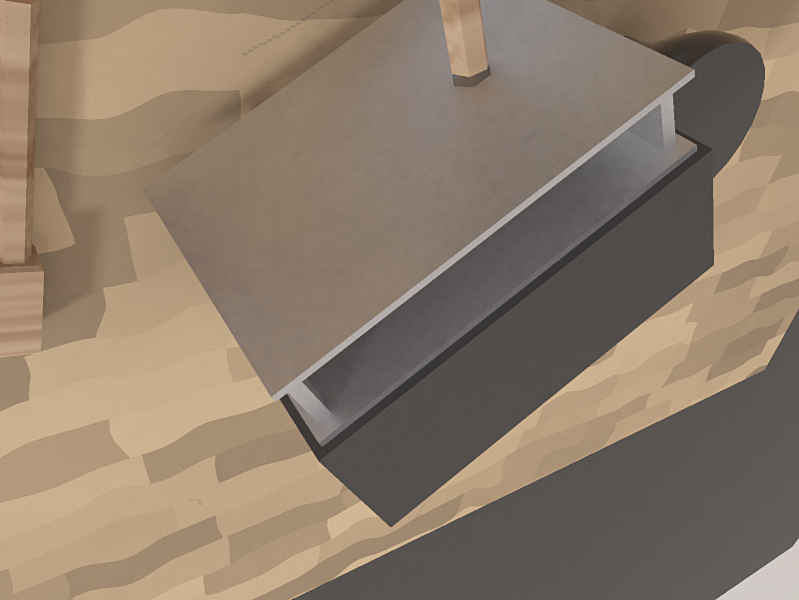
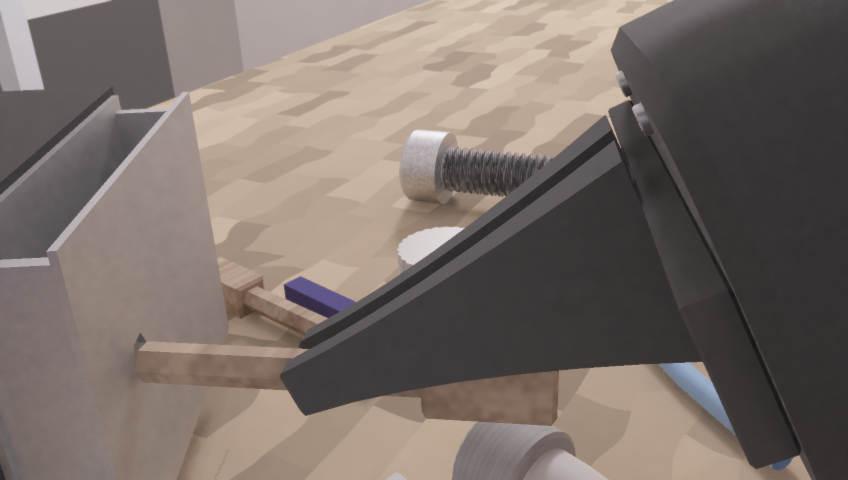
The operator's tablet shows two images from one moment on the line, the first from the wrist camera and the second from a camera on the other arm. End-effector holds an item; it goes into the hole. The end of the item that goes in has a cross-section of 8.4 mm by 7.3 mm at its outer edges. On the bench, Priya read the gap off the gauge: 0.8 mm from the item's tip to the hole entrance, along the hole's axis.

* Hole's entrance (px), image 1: (471, 73)
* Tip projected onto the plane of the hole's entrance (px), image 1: (471, 68)
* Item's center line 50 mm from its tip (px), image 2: (383, 374)
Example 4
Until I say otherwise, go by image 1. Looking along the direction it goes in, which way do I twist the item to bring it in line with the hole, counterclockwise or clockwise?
Twist it 6.5° counterclockwise.
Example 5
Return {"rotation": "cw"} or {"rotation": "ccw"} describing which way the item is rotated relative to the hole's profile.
{"rotation": "cw"}
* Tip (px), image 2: (145, 361)
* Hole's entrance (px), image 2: (140, 354)
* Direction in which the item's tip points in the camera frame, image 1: [0.21, 0.65, 0.73]
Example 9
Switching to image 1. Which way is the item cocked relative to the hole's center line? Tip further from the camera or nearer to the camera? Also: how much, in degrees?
Nearer, 4.5 degrees
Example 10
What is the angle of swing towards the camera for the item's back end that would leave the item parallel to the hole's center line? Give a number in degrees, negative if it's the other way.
4.5
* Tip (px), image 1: (470, 65)
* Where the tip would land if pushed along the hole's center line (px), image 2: (141, 362)
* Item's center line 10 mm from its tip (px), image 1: (463, 20)
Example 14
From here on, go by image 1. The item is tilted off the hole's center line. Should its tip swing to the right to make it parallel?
Yes
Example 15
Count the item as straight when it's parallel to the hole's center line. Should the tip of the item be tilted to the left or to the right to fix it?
The tip should be tilted to the right.
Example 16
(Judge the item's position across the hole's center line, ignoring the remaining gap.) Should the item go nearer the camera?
Yes
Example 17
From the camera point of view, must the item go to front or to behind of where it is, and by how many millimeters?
To front, 1.5 mm
